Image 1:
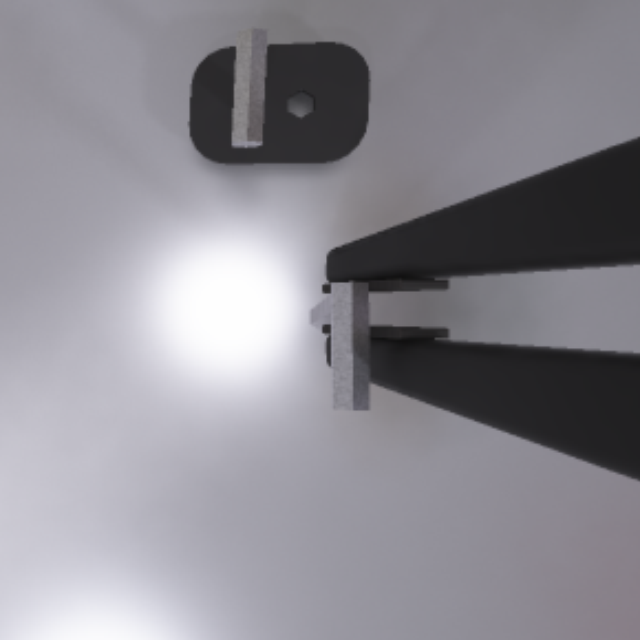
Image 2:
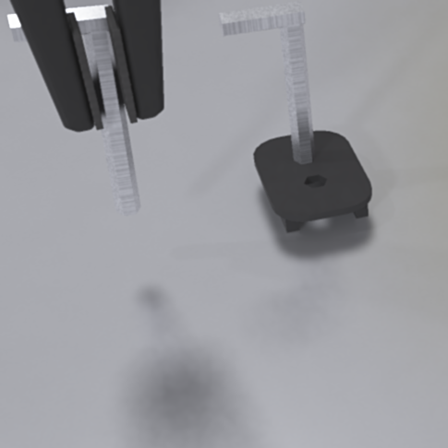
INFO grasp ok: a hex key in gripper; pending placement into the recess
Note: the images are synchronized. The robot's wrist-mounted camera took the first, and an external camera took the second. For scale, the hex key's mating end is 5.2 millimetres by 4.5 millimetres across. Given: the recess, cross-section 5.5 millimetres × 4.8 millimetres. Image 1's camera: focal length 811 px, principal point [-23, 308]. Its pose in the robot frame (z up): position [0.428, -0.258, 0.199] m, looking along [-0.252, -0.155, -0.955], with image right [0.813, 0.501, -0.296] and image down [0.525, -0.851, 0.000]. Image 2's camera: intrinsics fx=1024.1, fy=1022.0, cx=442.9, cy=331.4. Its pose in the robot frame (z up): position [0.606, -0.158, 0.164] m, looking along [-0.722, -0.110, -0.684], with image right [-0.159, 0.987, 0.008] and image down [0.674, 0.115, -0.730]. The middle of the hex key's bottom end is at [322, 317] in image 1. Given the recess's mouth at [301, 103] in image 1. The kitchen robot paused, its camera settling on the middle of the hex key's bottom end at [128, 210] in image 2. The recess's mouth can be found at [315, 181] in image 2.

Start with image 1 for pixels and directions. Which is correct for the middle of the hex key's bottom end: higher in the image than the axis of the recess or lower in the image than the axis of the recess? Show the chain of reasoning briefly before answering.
Leading end at [322, 317], recess at [301, 103]
Gap along the axis ≈ 5.6 mm
Pushed straight in, it lands at [319, 317]
Its miss has a component of 214.4 px toward the bottom of the picture
Scale that way ≈ 5.14 px/mm
Offset = 214.4 / 5.14 = 41.7 mm
=> Lower
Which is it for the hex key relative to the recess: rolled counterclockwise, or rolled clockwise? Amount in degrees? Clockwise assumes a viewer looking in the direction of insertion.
3° counterclockwise
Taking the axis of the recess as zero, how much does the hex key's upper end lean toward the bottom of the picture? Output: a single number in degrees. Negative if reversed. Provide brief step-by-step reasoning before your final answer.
Leading end at [322, 317]
30 mm back along its center line: [340, 307]
If it were straight, that would be at [344, 319]
The difference has a component of 11.9 px toward the top of the picture
At about 6.56 px/mm, that's 11.9 / 6.56 = 1.8 mm
Its upper end leans asin(1.8 / 30) = 3° that way, so its leading end points toward the bottom of the picture
=> -3
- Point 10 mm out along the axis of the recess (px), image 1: [305, 90]
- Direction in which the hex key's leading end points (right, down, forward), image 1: [0.31, 0.06, 0.95]
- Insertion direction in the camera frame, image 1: [0.30, 0.00, 0.96]
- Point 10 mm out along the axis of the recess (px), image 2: [312, 144]
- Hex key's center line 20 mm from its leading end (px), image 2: [114, 126]
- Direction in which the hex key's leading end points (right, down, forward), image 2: [-0.06, 0.76, 0.65]
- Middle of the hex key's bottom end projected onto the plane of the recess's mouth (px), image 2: [133, 231]
